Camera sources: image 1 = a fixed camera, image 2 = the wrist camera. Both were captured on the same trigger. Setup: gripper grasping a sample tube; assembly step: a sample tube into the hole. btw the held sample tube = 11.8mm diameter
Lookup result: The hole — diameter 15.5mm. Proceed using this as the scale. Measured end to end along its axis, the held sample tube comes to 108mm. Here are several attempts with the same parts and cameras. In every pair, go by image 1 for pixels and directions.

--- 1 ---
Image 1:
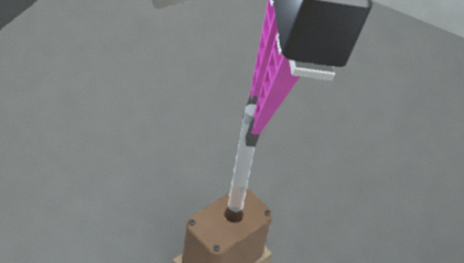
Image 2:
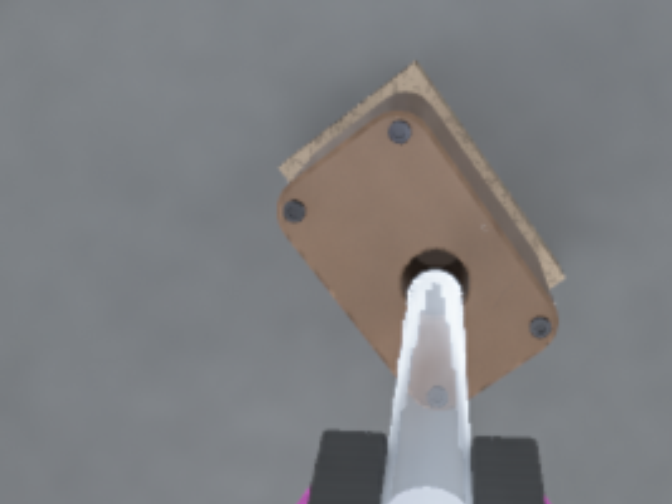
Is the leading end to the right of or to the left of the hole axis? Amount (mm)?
0.0 mm
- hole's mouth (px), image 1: (233, 214)
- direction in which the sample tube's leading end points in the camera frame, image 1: [-0.10, 0.78, 0.62]

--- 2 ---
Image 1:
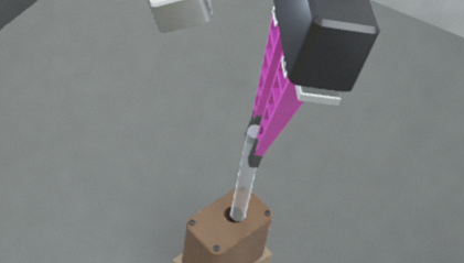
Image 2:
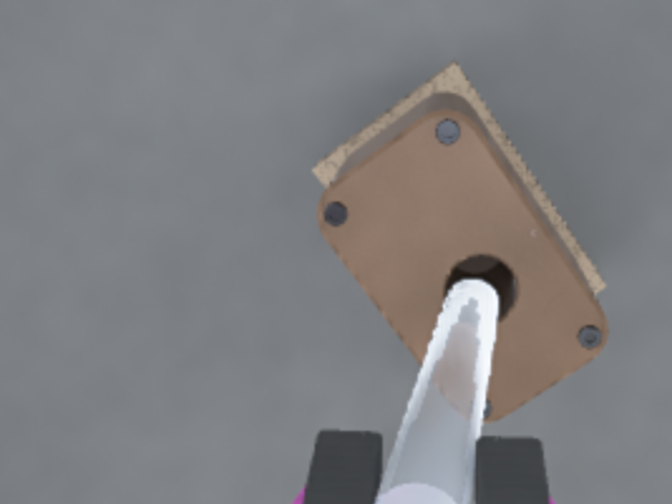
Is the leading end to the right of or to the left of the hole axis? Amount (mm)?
3.2 mm right
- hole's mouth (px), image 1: (233, 214)
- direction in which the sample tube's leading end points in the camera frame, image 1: [-0.10, 0.72, 0.68]
